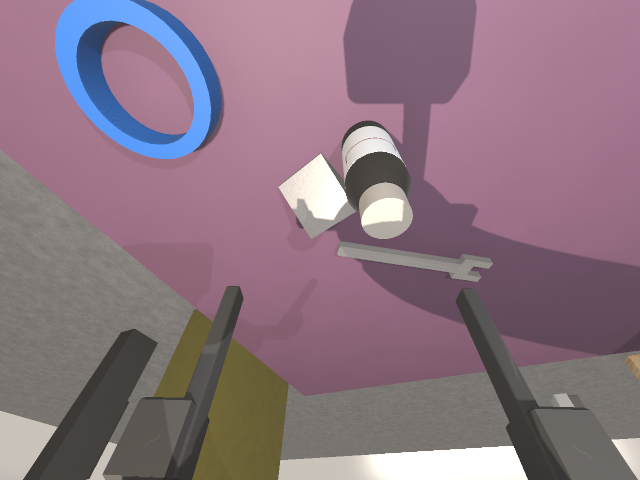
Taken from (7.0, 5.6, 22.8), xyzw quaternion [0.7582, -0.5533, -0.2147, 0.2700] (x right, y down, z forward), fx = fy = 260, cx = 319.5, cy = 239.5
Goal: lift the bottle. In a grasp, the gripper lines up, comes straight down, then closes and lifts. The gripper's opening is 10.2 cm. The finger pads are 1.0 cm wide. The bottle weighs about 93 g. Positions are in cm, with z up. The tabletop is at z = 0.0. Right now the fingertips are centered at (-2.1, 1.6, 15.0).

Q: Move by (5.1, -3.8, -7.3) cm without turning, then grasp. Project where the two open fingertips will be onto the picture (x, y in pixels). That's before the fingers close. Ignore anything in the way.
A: (346, 156) and (520, 155)

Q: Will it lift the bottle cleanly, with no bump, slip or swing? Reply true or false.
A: false

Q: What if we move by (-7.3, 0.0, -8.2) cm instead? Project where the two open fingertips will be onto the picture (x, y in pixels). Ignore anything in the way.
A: (256, 267) and (370, 268)

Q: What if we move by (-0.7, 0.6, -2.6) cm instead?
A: (241, 260) and (422, 261)
